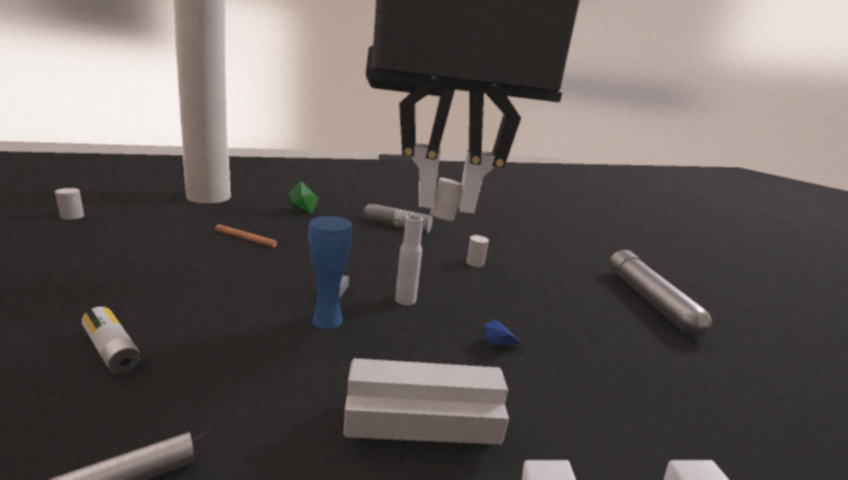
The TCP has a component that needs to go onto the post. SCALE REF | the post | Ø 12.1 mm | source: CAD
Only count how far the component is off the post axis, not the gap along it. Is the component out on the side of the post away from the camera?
No
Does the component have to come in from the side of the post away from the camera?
No
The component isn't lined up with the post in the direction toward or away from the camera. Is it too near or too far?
Too near
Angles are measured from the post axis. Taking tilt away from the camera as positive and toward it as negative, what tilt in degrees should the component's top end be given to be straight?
-5°
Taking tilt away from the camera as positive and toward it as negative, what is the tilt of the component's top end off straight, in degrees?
+5°
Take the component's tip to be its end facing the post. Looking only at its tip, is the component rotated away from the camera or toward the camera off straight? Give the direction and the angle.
Toward the camera, 5°
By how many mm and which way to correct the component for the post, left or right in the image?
18.7 mm left
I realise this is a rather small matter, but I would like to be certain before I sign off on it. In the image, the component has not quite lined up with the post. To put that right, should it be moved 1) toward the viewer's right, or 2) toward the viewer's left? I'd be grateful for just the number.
2
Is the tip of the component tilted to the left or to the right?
The tip is tilted to the left.
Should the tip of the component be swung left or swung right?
It should be swung right.
